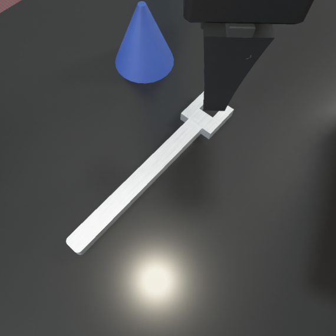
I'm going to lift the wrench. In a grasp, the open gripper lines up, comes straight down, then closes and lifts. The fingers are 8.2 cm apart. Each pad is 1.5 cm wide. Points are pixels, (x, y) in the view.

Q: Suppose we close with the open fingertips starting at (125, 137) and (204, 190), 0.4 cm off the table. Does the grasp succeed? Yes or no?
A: Yes
